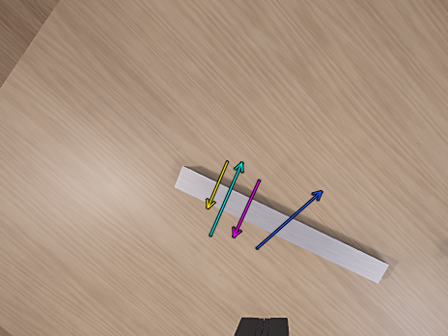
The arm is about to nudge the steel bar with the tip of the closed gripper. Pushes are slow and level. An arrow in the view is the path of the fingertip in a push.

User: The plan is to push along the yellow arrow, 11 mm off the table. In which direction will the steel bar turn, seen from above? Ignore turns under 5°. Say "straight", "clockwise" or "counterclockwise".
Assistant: counterclockwise
